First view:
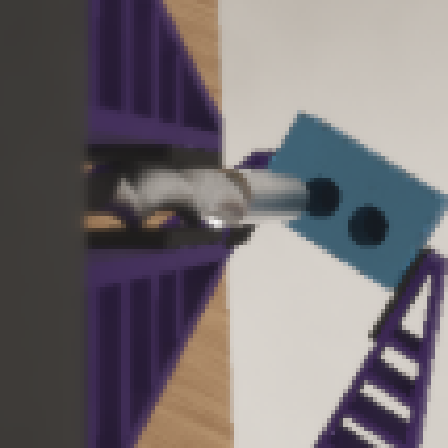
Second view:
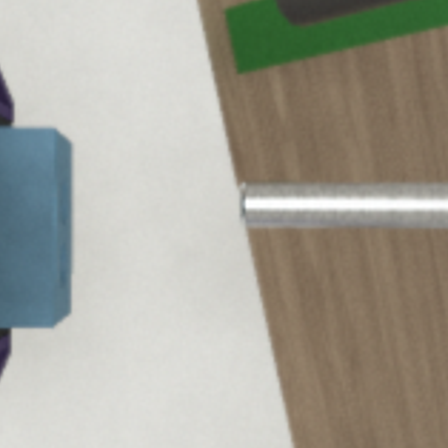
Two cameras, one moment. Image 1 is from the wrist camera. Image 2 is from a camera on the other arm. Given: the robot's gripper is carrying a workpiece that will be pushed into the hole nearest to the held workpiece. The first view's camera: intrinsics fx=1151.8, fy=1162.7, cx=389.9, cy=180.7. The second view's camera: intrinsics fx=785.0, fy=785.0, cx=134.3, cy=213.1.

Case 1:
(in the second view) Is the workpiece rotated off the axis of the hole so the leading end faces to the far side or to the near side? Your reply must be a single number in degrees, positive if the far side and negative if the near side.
0
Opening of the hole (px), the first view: (320, 197)
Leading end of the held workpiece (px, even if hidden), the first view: (285, 197)
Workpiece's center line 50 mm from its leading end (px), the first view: (192, 197)
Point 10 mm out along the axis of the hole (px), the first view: (309, 197)
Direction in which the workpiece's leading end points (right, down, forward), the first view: [0.13, 0.01, 0.99]
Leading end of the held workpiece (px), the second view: (239, 204)
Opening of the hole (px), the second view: (63, 203)
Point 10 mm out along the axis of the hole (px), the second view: (123, 203)
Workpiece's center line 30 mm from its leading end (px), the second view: (422, 205)
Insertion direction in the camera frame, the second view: [-1.00, -0.01, 0.05]
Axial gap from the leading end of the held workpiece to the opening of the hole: 29.4 mm
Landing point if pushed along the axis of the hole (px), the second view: (63, 203)
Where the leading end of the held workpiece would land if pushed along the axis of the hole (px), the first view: (320, 197)
